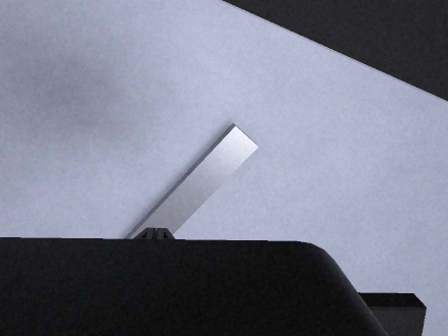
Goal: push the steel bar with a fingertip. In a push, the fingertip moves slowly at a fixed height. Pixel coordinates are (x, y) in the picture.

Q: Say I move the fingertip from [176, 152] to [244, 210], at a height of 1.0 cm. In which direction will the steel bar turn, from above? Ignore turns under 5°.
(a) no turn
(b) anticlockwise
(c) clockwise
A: c
